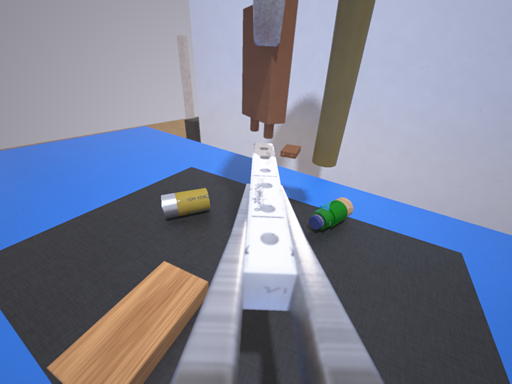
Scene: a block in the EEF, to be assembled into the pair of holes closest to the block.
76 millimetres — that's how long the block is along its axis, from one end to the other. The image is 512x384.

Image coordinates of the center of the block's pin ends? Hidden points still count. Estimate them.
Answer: [260, 134]

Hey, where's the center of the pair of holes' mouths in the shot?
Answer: [264, 152]

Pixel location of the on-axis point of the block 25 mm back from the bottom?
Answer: [262, 98]

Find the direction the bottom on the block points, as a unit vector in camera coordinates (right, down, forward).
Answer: [-0.04, 0.87, 0.50]

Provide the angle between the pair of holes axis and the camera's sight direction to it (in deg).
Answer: 71

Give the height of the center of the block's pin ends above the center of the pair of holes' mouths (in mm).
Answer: 15

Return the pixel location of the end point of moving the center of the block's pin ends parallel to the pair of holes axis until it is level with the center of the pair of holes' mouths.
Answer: [259, 153]

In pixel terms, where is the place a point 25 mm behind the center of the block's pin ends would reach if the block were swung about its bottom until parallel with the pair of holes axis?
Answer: [262, 98]

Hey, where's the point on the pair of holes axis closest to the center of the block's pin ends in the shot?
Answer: [265, 133]

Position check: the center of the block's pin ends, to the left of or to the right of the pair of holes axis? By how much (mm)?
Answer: 4 mm left

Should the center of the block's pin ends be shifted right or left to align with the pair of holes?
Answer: Right

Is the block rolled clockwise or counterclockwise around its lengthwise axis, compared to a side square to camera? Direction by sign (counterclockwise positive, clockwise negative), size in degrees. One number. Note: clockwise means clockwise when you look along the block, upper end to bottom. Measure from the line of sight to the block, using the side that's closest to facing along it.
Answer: 30

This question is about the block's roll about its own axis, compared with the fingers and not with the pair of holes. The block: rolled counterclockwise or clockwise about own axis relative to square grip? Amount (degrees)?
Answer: 29° counterclockwise

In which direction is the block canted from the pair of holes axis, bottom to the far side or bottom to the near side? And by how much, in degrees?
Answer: 0°

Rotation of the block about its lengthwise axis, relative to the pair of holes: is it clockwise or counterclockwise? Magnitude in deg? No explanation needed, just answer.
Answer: 29° counterclockwise

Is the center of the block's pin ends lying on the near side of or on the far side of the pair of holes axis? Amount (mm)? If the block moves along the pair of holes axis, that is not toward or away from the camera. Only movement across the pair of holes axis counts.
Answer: Unclear from this view: probably between 10 mm to the near side and 0 mm. A closer look or another angle would help.

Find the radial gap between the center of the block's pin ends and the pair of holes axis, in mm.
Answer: 4
